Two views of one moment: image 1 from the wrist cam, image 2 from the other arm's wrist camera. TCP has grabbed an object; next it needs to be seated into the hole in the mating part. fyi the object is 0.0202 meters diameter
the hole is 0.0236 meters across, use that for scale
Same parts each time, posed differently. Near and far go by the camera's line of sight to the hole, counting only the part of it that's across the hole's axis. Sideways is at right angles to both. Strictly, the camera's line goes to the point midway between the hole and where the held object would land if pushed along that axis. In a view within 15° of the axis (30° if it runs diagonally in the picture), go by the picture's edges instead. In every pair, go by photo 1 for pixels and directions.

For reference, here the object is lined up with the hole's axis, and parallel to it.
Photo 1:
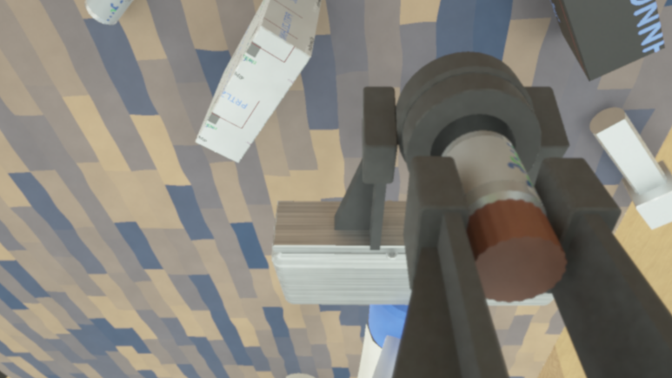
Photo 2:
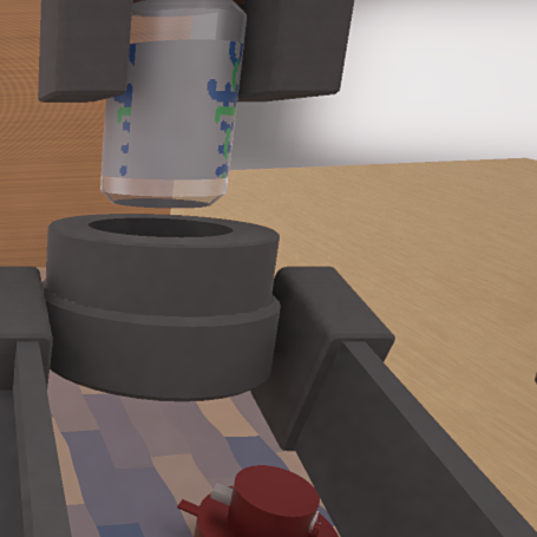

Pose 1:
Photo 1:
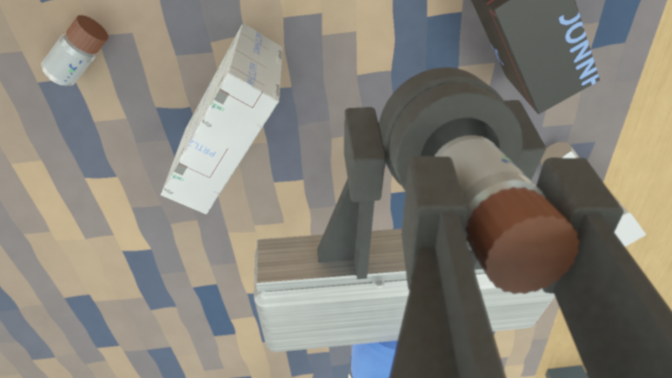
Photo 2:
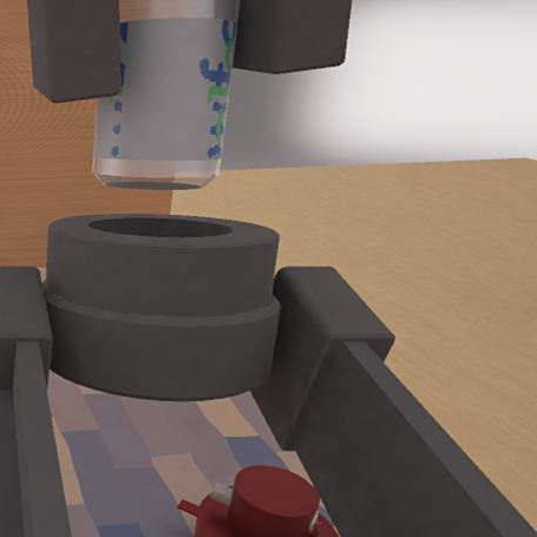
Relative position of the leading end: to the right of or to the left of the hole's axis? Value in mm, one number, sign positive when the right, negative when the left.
-1.2

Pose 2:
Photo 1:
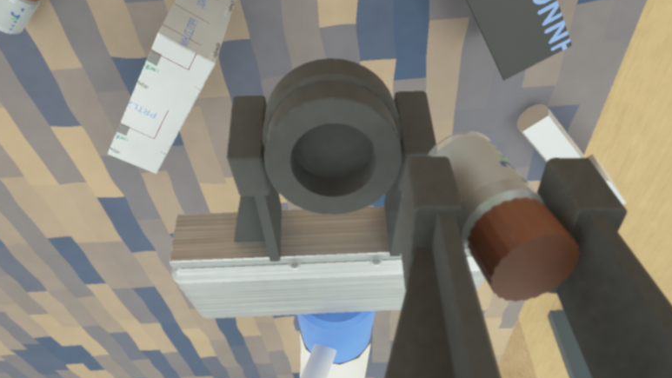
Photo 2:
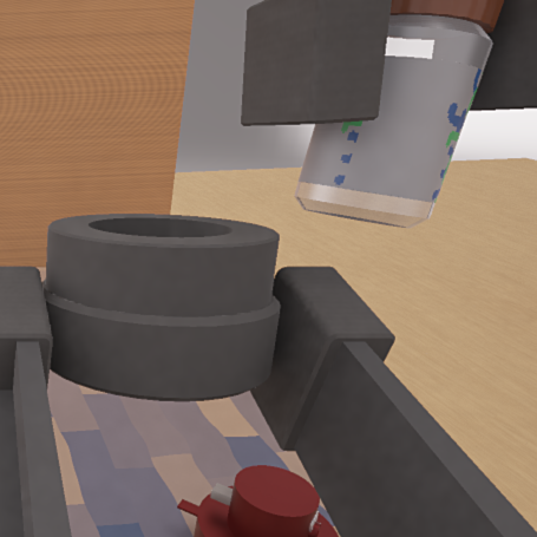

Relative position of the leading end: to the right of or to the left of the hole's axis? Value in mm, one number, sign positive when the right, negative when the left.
+32.3

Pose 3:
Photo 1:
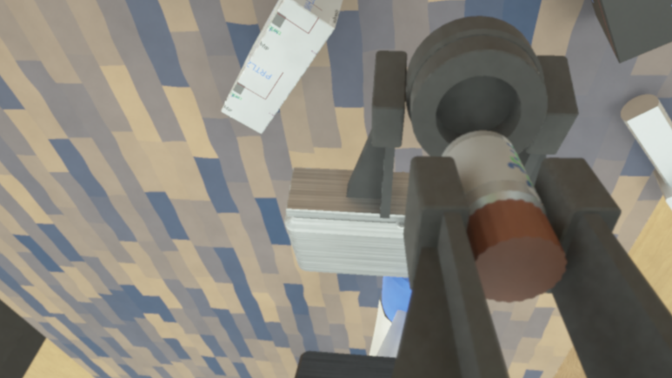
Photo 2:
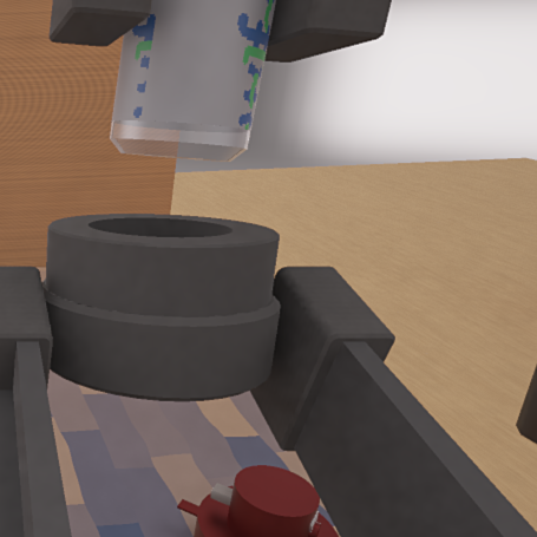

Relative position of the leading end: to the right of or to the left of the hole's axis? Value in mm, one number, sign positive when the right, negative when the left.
-3.3

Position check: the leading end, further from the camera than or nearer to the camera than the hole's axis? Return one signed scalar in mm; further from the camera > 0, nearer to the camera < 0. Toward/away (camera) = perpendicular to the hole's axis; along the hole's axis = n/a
+6.6
